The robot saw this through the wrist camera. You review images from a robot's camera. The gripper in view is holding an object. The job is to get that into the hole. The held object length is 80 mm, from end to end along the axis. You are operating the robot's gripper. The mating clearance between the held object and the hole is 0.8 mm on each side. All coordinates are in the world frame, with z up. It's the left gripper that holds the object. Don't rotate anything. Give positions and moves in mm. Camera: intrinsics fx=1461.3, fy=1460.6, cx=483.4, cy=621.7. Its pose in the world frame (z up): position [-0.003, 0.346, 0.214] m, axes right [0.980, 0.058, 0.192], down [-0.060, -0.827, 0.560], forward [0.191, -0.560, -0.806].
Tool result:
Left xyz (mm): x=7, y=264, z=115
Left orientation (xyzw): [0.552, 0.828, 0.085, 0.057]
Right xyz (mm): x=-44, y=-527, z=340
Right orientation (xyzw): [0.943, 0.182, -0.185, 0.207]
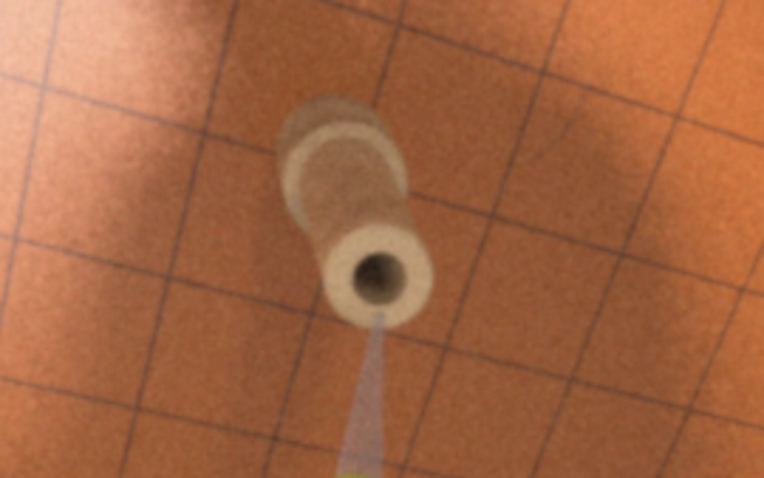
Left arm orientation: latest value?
[0.552, 0.828, 0.085, 0.057]

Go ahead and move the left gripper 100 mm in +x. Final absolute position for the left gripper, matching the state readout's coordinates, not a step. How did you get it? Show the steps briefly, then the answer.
Now at x=7, y=264, z=115
Move by x=100, y=0, z=0
x: 7 + 100 = 107
y: 264 + 0 = 264
z: 115 + 0 = 115
Final answer: x=107, y=264, z=115

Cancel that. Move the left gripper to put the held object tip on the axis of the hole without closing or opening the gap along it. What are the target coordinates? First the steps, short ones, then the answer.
Now at x=7, y=264, z=115
Move by x=0, y=4, z=0
x: 7 + 0 = 7
y: 264 + 4 = 268
z: 115 + 0 = 115
Final answer: x=7, y=268, z=115
